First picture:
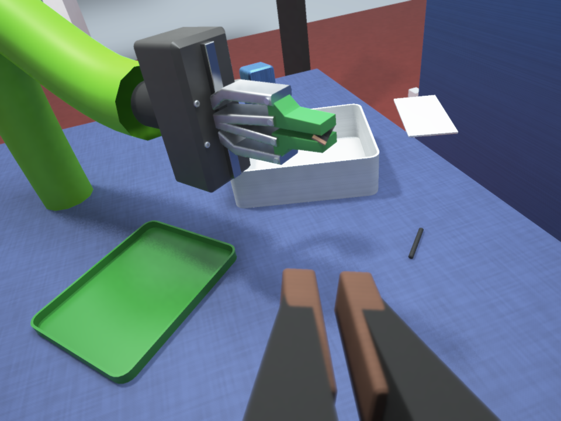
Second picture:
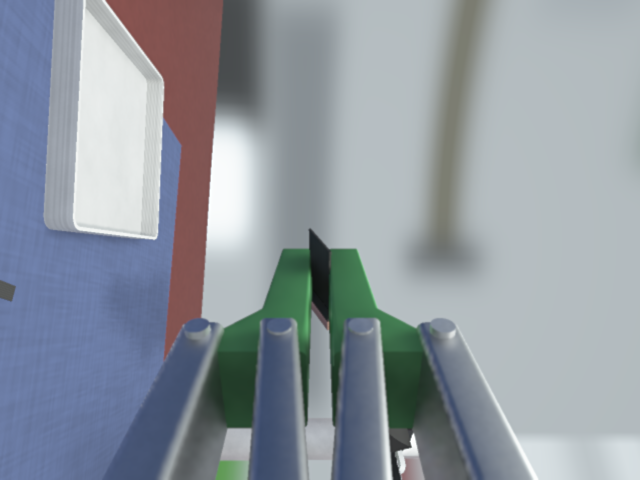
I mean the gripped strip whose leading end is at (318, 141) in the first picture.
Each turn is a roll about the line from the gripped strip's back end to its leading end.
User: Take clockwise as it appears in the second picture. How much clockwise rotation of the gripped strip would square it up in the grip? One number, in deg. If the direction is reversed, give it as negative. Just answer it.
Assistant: 31
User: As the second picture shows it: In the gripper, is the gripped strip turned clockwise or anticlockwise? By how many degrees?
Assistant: Anticlockwise, 31°
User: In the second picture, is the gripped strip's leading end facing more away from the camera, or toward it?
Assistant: Away
